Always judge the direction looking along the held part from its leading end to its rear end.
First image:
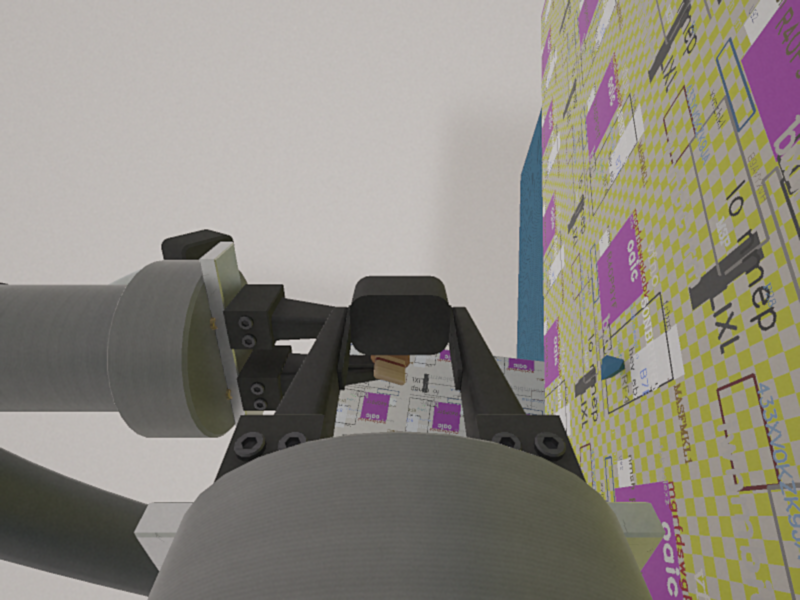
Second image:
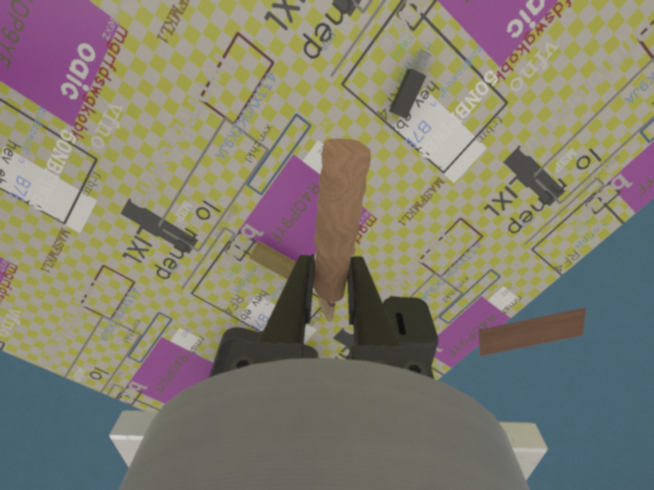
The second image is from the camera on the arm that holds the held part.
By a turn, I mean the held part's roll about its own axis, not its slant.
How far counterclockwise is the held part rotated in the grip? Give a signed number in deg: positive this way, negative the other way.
-21
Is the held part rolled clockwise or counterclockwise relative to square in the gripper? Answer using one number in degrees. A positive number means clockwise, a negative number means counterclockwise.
21
